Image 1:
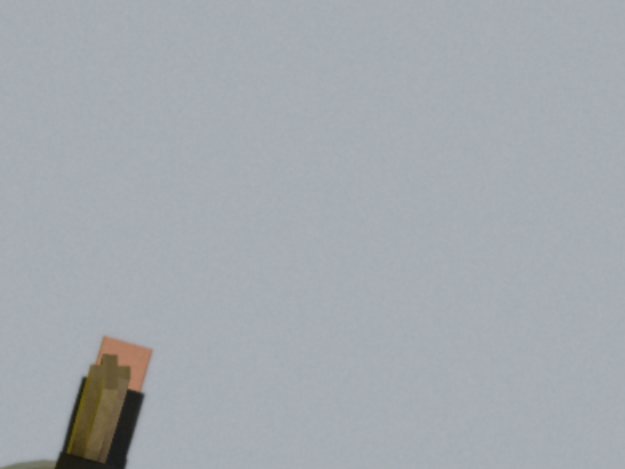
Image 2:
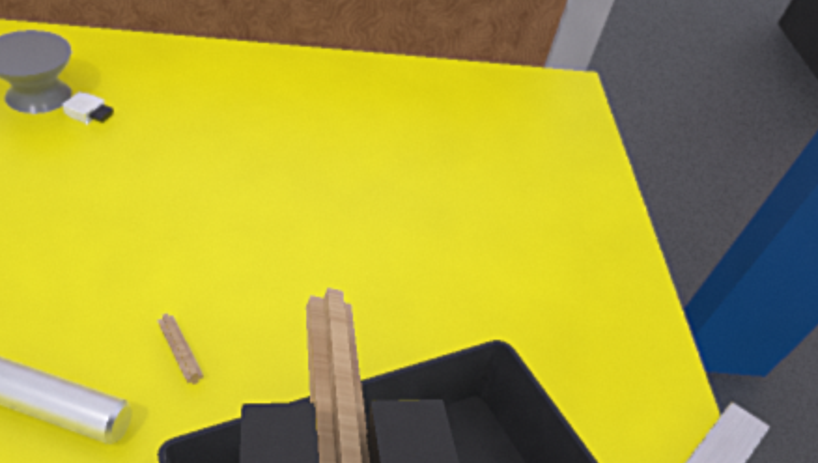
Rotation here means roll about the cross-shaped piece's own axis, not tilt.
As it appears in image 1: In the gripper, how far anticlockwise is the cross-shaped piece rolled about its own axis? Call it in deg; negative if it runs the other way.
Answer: +15
